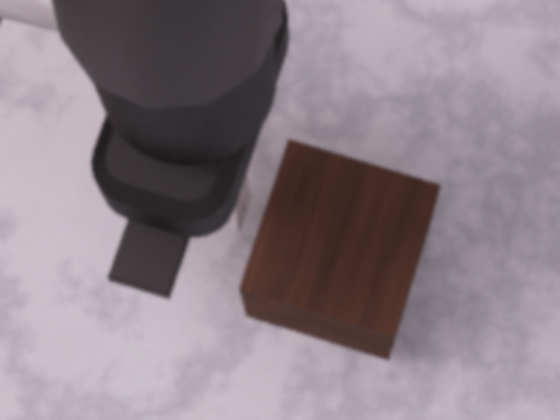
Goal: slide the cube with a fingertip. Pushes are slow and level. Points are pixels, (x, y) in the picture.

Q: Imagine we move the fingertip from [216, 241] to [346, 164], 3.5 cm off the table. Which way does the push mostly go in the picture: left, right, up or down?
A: right

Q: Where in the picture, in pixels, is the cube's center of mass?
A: [340, 253]

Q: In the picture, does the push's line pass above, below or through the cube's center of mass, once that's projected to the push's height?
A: Above it

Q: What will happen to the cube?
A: It slides, and turns clockwise by about 30° (seen from above).
